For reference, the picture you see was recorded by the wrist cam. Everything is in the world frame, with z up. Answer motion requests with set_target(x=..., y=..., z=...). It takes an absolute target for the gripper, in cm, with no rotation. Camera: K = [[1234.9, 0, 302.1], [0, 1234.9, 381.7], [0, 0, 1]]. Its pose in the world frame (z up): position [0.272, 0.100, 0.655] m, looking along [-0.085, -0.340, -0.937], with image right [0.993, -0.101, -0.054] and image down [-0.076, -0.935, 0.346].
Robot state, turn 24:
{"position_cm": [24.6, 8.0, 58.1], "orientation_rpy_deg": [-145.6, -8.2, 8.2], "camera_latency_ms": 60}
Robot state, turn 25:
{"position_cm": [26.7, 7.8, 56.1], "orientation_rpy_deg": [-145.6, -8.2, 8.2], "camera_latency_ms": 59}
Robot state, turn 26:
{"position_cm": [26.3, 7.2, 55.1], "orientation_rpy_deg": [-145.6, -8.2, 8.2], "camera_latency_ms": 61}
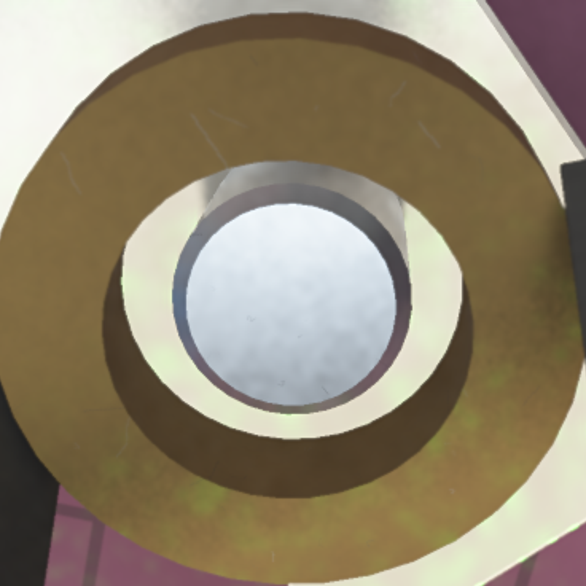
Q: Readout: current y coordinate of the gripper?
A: 7.2

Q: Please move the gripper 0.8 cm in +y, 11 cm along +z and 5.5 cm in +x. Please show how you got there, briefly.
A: Now at [26.3, 7.2, 55.1]
Move by [5.5, 0.8, 11.0]
x: 26.3 + 5.5 = 31.8
y: 7.2 + 0.8 = 8.0
z: 55.1 + 11.0 = 66.1
Answer: set_target(x=31.8, y=8.0, z=66.1)

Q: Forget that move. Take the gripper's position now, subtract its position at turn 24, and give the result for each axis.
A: [1.7, -0.8, -3.0]
